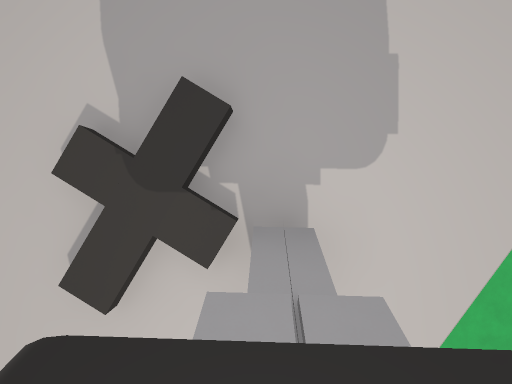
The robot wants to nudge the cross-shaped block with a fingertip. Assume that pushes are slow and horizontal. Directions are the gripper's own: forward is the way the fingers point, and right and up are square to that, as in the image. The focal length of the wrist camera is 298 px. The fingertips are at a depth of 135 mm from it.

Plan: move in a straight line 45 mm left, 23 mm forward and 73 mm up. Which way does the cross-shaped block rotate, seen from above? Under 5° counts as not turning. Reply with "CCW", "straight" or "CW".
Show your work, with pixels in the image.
The push goes from (282, 248) to (186, 78).
In the image, it goes mostly up.
The center of mass is at (147, 196).
The push's line passes right of the center of mass.
Pushing up, right of the center of mass, turns it counterclockwise.
Answer: CCW
